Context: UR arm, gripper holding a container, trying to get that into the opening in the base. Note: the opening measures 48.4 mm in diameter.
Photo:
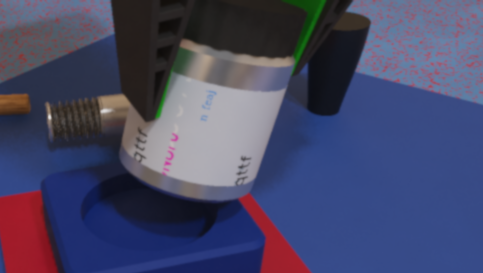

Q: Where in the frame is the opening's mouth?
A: (148, 207)
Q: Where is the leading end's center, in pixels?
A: (184, 172)
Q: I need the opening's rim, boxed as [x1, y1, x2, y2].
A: [80, 171, 217, 250]
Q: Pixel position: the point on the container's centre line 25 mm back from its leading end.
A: (203, 103)
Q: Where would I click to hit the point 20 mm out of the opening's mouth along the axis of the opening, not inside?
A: (148, 158)
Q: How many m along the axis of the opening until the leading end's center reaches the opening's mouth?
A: 0.0126 m
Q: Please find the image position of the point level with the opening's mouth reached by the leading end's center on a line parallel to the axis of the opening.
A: (182, 202)
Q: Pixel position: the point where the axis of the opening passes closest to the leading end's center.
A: (148, 177)
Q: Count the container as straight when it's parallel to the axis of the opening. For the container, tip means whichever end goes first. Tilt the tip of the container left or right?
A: Right
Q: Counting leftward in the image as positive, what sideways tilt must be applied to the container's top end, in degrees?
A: 12°
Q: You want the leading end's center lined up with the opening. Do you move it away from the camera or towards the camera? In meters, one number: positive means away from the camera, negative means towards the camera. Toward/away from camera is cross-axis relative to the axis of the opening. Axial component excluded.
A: -0.0033
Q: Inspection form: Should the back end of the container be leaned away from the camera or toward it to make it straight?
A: The back end should be leaned 9° toward the camera.
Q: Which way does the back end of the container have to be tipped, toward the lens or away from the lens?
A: Toward the lens
